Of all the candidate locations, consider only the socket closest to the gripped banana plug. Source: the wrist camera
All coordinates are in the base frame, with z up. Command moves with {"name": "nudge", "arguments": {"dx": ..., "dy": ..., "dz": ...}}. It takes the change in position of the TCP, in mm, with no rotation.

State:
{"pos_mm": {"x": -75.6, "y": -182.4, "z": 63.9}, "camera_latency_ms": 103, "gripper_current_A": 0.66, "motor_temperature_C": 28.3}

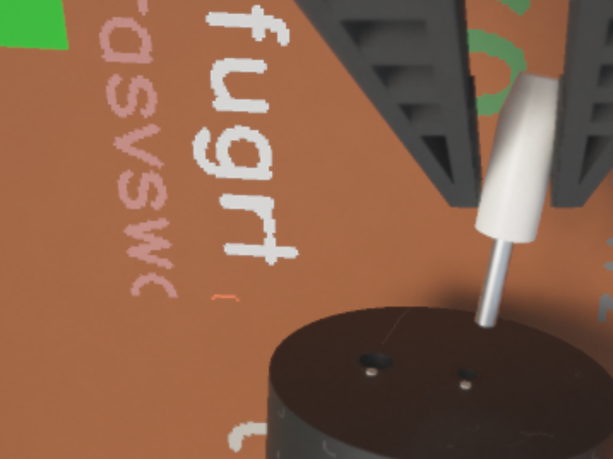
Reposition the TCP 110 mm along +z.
{"name": "nudge", "arguments": {"dx": 0.0, "dy": 0.0, "dz": 110.0}}
